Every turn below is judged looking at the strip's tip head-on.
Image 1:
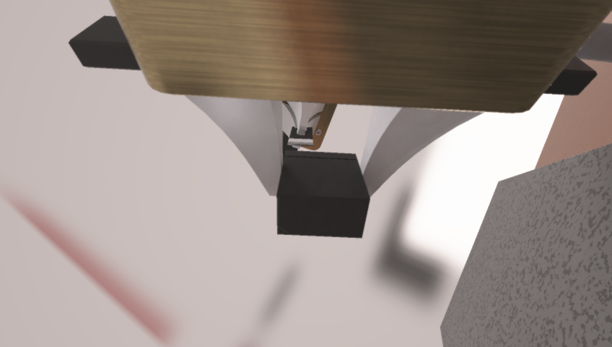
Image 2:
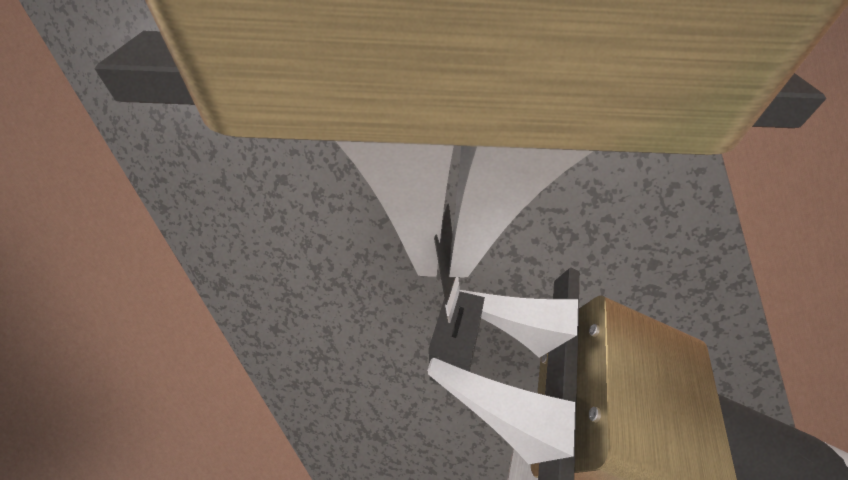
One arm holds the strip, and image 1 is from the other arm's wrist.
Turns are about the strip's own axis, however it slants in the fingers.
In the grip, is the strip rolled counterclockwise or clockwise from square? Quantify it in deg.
Counterclockwise, 16°

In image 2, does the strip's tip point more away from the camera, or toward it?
Away

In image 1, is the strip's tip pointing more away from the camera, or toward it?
Toward

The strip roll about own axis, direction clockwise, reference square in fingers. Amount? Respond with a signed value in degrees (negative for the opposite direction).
-16
